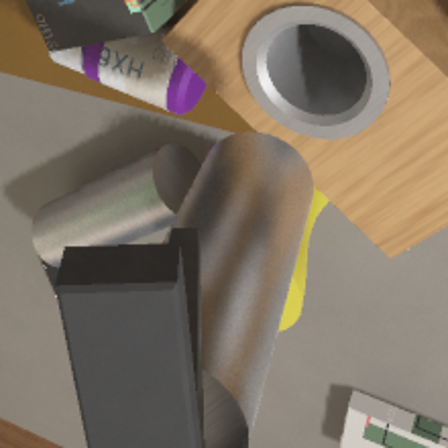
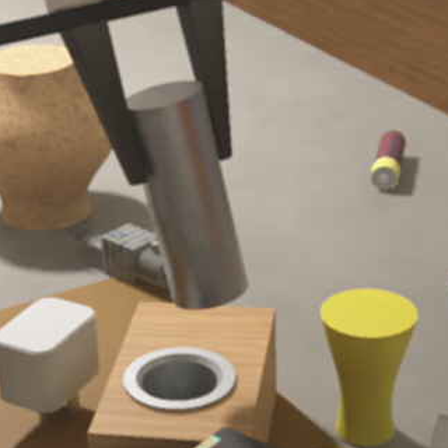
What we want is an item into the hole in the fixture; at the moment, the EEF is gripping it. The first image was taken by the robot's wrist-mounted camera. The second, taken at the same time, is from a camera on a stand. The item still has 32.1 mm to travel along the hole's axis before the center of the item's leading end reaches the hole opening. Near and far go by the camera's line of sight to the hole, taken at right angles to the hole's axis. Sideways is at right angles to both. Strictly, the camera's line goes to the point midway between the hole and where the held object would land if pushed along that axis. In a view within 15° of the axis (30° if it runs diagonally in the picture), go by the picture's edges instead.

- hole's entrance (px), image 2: (179, 376)
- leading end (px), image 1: (257, 182)
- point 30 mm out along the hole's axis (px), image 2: (175, 303)
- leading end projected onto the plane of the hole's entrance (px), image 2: (213, 370)
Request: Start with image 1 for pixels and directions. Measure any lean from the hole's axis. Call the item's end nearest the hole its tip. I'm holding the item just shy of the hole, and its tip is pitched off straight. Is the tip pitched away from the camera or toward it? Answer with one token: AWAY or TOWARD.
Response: AWAY
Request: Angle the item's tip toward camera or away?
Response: toward
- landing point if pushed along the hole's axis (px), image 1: (300, 110)
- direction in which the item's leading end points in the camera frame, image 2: [0.24, 0.90, 0.37]
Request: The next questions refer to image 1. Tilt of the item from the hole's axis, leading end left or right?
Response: left
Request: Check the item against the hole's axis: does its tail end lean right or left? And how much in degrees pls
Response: right, 6 deg
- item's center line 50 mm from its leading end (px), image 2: (177, 157)
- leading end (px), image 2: (210, 291)
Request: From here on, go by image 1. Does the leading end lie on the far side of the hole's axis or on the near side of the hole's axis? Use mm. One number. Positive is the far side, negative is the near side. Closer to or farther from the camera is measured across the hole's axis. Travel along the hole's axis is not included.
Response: 12
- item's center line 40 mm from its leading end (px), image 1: (215, 290)
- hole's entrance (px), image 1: (312, 74)
